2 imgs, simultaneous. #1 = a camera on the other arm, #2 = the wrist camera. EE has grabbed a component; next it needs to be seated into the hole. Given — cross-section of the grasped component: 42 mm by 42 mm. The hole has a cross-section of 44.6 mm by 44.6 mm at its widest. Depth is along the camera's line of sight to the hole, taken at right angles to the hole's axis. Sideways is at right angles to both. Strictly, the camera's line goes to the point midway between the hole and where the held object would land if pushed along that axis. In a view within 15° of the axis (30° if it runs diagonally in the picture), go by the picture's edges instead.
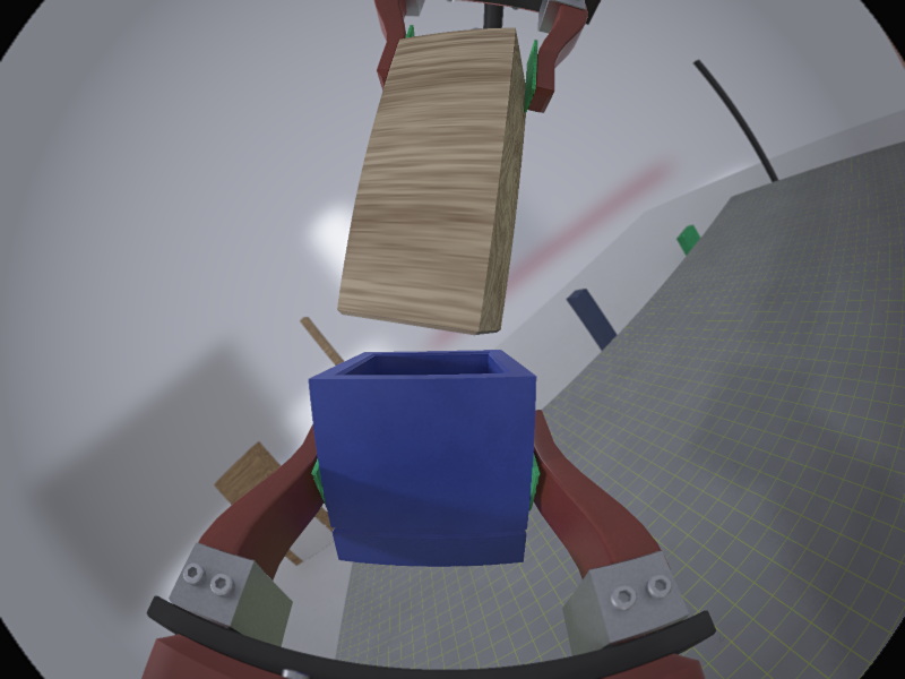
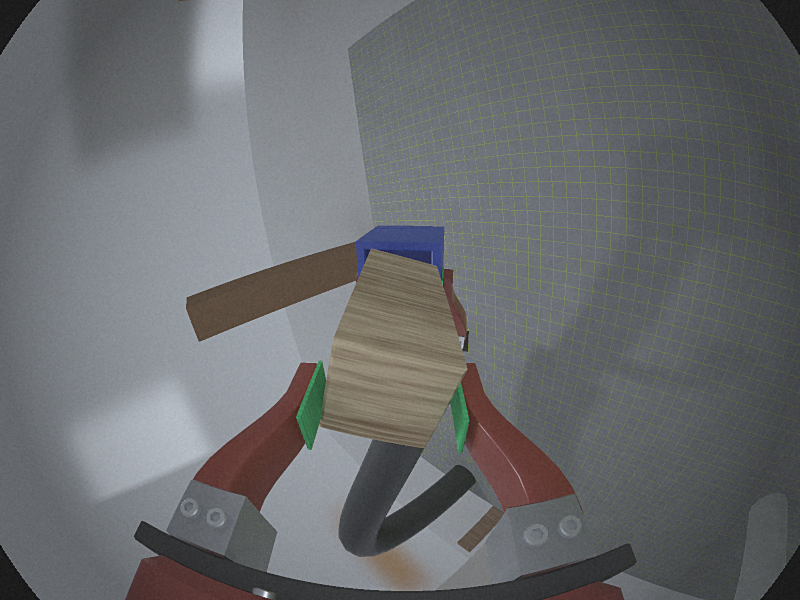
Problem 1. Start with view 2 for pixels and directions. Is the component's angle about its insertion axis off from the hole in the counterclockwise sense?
No.

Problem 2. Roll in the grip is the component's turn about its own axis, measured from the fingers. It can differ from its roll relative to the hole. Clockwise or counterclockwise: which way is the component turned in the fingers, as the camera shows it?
clockwise

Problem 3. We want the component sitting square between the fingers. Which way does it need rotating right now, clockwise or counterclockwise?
It needs rotating counterclockwise, by 16°.

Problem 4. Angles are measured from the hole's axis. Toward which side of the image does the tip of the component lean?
Left

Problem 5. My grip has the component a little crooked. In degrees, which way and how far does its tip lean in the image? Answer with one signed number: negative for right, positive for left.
8°

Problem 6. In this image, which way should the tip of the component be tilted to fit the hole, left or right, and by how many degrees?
Right, 8 degrees

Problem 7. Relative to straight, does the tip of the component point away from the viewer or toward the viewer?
away

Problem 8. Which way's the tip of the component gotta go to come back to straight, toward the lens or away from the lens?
Toward

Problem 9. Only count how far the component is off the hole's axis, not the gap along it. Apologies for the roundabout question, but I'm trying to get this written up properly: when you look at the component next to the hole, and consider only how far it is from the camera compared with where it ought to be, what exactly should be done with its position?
Move it farther from the camera
